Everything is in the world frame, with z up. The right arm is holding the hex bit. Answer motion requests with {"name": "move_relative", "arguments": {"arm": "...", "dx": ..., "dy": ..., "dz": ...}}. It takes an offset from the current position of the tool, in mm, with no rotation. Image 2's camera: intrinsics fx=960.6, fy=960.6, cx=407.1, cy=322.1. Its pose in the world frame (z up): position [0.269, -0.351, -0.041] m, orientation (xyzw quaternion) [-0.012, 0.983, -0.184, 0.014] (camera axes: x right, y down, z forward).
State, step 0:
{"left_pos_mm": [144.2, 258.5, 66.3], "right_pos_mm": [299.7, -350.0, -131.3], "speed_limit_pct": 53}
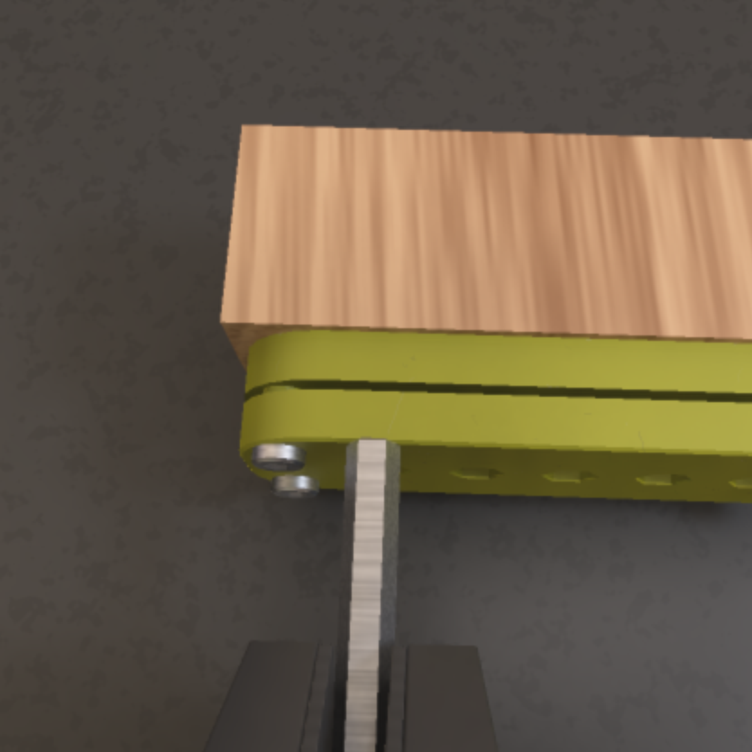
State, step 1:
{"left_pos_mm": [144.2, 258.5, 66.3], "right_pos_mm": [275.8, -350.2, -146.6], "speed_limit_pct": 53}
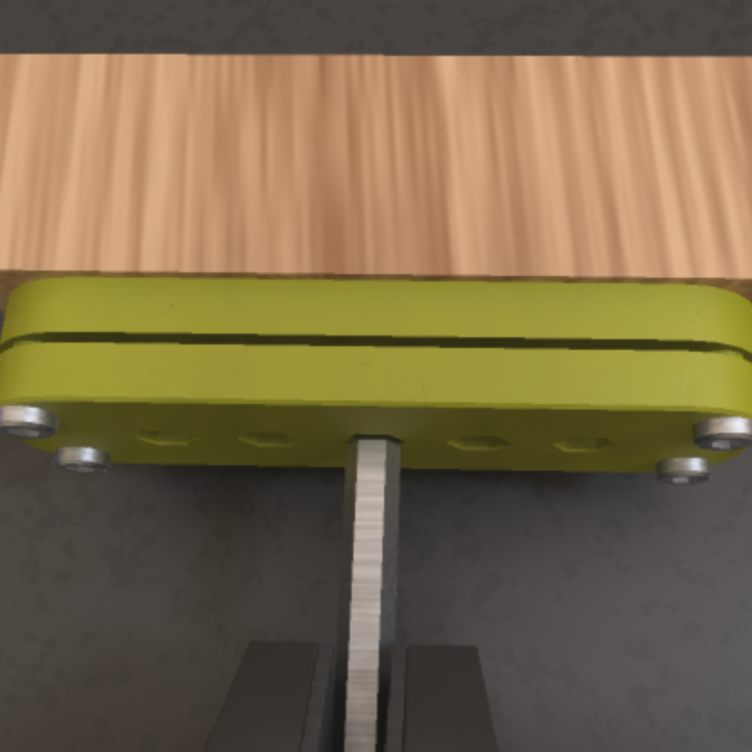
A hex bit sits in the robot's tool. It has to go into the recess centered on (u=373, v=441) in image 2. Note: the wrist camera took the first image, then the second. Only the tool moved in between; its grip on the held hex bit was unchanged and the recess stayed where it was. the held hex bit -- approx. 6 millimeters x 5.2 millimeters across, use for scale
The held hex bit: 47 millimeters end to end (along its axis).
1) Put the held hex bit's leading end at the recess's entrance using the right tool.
{"name": "move_relative", "arguments": {"arm": "right", "dx": 0.0, "dy": -0.2, "dz": 0.0}}
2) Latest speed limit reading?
53%
